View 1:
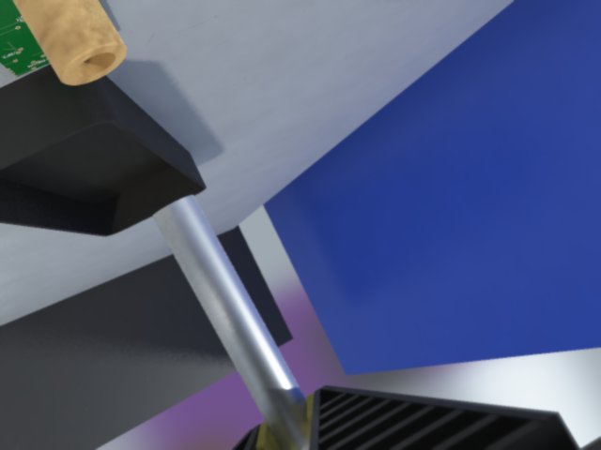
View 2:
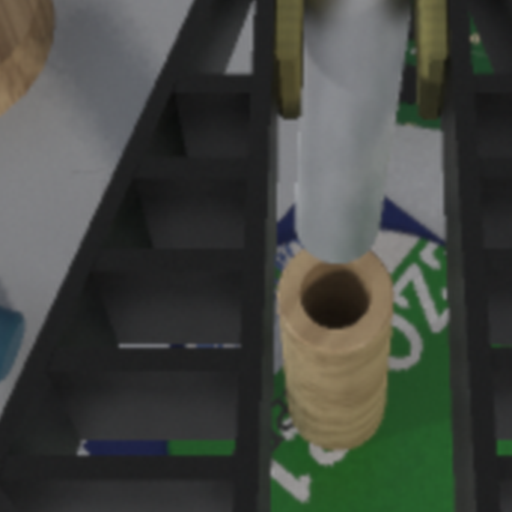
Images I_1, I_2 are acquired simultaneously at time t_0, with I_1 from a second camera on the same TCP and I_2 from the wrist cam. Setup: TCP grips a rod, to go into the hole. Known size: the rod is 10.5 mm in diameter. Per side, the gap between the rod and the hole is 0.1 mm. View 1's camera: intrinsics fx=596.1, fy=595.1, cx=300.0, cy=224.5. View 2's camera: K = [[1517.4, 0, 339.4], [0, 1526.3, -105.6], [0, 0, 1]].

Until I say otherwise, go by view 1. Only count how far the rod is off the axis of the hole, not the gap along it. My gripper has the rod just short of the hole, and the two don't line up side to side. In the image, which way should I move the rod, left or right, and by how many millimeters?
Right, 1.1 mm

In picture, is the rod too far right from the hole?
No

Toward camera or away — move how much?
4.5 mm away from the camera.

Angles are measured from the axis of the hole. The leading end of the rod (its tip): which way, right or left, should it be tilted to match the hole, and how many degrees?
Left, 2°

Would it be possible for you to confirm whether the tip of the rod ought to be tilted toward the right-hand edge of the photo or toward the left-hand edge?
It ought to be tilted toward the left-hand edge.

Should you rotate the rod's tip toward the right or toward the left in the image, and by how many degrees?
Toward the left, 2°
